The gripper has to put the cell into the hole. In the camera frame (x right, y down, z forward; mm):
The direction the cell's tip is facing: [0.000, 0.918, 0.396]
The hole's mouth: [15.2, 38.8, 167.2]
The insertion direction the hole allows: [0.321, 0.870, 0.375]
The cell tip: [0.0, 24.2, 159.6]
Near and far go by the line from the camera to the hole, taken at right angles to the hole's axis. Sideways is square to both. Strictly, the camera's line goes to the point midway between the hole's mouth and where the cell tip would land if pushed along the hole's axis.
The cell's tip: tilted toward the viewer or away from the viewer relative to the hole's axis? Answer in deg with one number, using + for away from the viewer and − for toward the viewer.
3
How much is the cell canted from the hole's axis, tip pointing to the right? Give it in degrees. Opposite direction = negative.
-18
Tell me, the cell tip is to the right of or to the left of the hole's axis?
left
